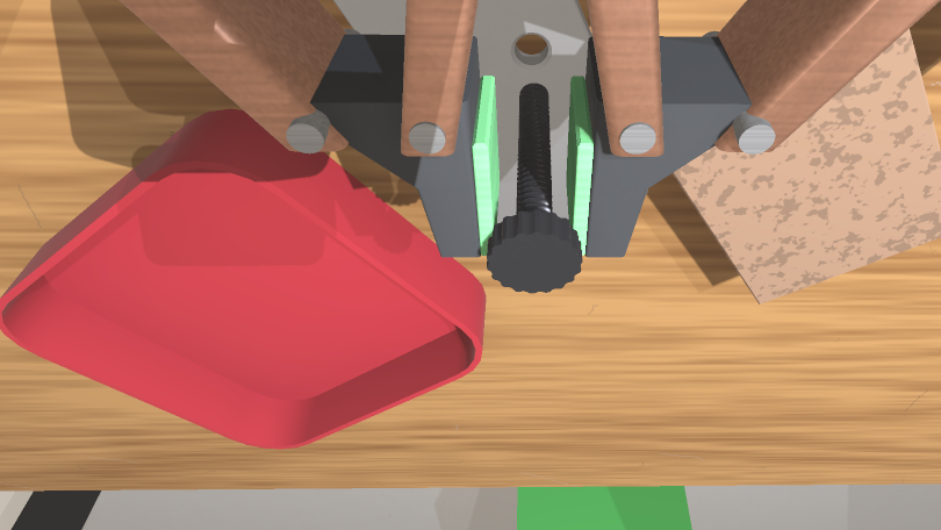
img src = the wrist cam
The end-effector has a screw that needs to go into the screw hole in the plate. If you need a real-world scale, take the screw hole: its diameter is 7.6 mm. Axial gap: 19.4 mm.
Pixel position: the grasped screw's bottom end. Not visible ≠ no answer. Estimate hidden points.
(534, 94)
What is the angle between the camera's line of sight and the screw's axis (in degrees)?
34.8°
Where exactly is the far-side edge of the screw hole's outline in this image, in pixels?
(531, 67)
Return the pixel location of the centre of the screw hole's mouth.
(531, 51)
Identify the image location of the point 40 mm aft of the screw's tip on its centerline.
(534, 246)
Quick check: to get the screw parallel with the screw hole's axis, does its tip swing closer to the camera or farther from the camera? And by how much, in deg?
Farther, 2.8°
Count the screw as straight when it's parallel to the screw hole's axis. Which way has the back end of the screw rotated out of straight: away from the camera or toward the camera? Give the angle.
Away from the camera, 2.8°
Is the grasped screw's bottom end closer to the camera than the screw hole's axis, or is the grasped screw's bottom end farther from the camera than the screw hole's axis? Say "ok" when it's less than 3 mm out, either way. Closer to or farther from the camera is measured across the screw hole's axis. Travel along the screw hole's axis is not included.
ok
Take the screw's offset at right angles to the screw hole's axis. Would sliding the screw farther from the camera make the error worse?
No
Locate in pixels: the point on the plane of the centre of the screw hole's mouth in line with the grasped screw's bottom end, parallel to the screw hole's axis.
(534, 47)
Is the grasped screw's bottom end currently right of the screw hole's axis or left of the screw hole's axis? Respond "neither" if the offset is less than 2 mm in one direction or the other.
neither
